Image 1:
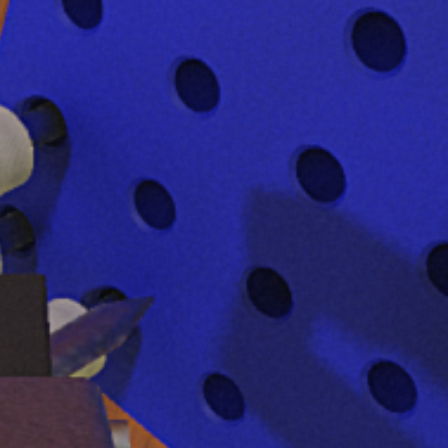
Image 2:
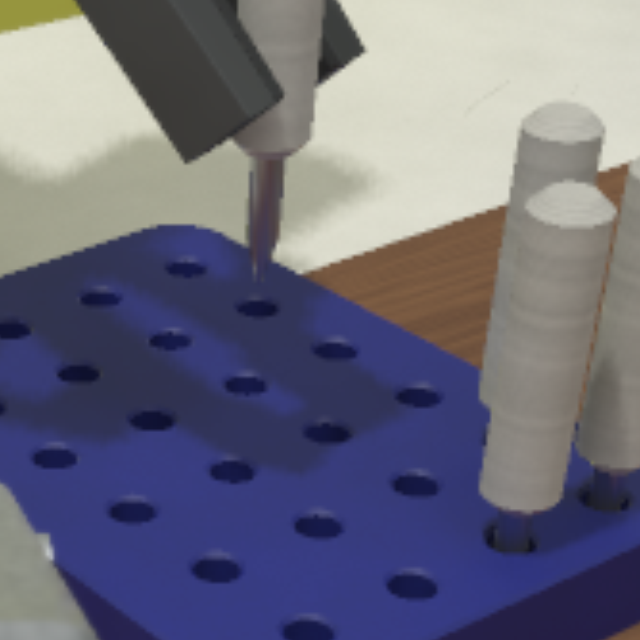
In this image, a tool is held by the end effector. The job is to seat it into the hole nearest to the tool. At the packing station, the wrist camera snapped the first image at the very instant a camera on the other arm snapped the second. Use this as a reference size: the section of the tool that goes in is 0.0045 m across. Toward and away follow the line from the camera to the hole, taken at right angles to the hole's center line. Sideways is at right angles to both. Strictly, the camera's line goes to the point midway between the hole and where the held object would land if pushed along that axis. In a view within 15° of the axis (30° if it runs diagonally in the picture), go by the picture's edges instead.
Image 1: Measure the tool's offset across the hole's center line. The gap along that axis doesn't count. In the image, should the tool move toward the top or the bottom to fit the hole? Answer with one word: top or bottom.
top
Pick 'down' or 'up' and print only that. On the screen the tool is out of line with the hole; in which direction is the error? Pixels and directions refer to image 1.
down
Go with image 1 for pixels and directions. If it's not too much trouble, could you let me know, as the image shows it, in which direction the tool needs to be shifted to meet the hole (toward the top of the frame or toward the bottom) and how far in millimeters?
Toward the top of the frame, 1.8 mm
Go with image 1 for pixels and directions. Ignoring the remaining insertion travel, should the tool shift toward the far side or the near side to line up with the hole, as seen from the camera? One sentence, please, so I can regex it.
It should shift toward the near side.
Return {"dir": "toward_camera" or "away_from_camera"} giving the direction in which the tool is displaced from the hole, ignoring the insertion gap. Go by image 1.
{"dir": "away_from_camera"}
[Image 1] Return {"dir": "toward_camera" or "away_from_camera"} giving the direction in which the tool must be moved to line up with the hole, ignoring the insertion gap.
{"dir": "toward_camera"}
